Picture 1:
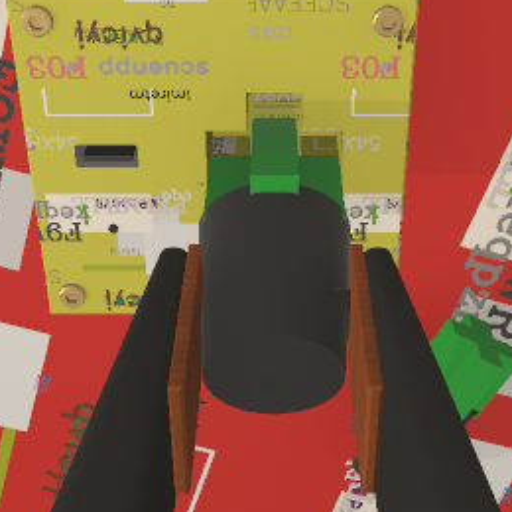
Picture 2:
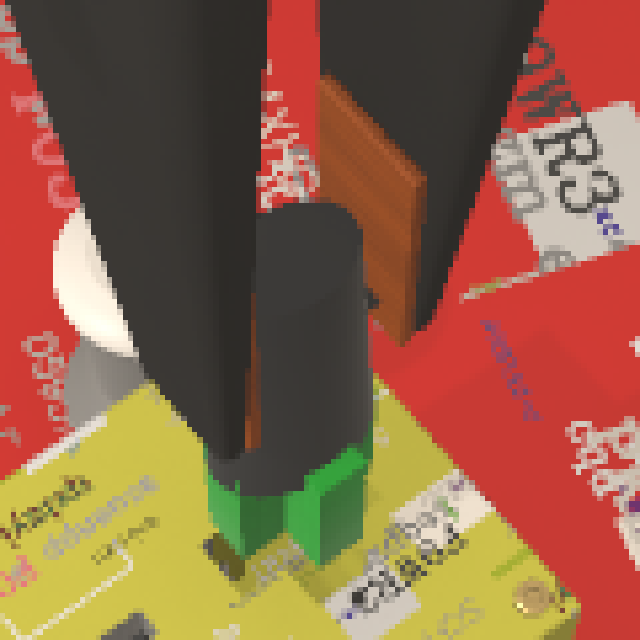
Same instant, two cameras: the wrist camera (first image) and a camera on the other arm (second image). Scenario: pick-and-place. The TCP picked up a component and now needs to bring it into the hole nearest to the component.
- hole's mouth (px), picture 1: [274, 156]
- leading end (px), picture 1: [274, 173]
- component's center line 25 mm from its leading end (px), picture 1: [274, 240]
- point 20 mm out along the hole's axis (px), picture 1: [274, 205]
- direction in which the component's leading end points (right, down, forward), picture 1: [0.00, -0.52, 0.85]
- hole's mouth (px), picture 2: [291, 521]
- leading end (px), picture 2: [291, 498]
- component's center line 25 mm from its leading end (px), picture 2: [290, 414]
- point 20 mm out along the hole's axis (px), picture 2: [290, 458]
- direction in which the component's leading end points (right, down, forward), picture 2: [0.00, 0.30, 0.95]
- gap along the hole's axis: 7.4 mm
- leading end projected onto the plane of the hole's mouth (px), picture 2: [291, 521]
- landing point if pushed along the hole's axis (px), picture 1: [274, 156]
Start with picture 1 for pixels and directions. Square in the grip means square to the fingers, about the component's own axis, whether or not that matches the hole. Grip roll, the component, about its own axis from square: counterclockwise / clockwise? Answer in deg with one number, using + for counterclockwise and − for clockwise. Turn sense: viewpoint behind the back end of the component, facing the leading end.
0
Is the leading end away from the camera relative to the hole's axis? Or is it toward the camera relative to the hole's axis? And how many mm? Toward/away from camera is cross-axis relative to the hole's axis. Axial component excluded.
0.0 mm
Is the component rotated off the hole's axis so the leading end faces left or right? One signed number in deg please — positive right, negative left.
0
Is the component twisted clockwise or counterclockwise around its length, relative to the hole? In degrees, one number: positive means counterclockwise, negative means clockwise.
0
